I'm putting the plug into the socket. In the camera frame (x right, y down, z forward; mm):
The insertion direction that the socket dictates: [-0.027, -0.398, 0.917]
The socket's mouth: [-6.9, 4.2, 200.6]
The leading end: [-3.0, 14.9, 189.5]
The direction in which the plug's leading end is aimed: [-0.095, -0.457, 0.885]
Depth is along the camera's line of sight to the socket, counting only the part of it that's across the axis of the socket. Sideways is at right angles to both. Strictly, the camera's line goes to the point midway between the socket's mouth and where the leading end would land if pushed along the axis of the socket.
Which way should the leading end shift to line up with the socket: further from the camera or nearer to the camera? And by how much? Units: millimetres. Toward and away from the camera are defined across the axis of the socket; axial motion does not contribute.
5.4 mm nearer

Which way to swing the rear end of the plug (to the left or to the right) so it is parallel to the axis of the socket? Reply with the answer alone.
left

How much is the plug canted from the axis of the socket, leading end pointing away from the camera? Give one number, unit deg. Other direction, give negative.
-4

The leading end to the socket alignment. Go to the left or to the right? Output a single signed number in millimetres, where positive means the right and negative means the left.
-3.5
